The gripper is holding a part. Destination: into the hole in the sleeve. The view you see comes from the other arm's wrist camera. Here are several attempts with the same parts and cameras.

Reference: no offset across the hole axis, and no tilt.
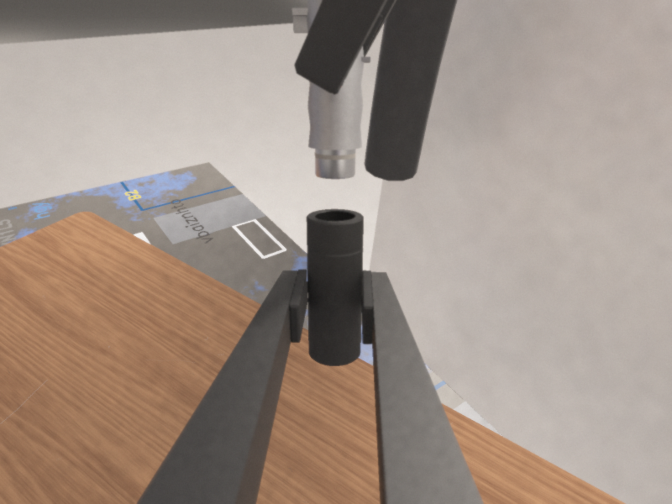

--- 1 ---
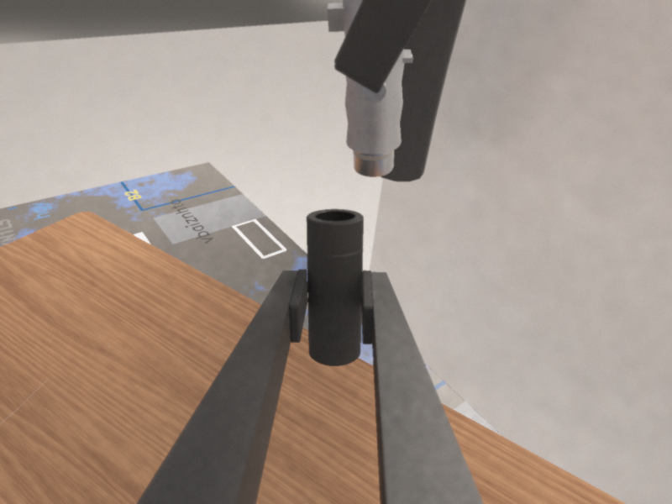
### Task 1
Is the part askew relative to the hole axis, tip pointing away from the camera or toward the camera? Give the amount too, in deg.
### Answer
away, 20°

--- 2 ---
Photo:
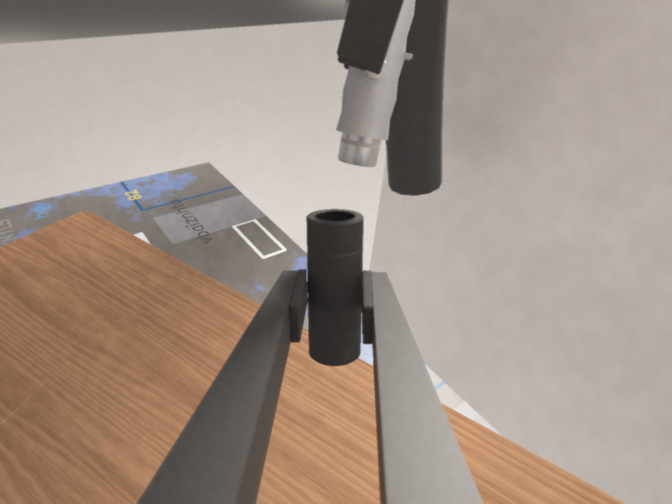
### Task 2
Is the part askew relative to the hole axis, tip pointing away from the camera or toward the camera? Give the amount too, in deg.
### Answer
toward, 1°
